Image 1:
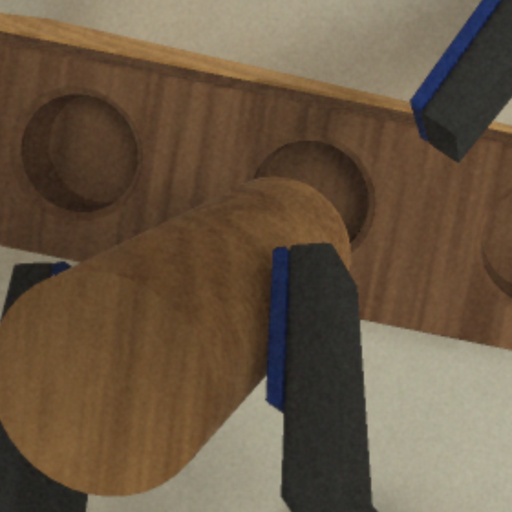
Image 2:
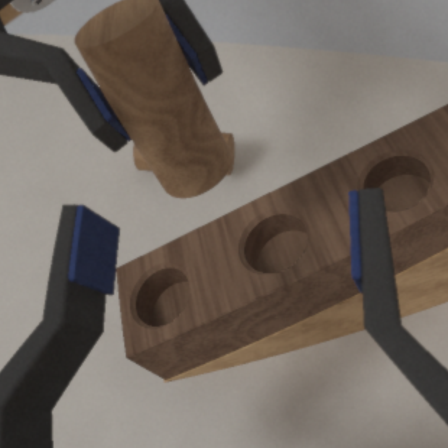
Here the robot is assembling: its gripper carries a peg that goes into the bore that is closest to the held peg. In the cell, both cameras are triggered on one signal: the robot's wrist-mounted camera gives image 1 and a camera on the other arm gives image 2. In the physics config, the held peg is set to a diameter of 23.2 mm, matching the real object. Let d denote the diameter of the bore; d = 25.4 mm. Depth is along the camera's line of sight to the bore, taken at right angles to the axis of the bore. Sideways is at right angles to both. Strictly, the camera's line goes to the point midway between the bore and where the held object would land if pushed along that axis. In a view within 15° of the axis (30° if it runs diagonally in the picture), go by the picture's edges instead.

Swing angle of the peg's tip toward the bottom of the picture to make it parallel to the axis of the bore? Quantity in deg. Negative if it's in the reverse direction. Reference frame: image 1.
2
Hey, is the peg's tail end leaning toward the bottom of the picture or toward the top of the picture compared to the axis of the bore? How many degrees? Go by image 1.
down, 2°
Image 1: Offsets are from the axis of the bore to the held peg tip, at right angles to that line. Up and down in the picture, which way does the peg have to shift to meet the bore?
Down
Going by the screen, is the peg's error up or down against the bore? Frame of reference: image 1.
The error is up on the screen.
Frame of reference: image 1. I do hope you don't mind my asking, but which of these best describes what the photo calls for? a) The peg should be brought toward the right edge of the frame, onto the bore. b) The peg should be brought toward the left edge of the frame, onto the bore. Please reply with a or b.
b
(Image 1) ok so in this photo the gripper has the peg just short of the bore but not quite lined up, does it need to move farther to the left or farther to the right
farther to the left
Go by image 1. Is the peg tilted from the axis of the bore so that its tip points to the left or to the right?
right
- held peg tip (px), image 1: (277, 250)
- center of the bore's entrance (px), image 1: (307, 201)
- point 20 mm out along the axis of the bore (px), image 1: (285, 219)
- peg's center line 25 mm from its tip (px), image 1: (212, 299)
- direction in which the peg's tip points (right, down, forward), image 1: [0.14, -0.14, 0.98]
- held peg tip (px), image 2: (196, 168)
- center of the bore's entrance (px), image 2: (273, 240)
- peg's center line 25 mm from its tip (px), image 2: (160, 104)
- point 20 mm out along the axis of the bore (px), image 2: (250, 210)
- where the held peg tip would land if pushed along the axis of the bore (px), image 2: (261, 250)
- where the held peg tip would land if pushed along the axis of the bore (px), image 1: (334, 197)
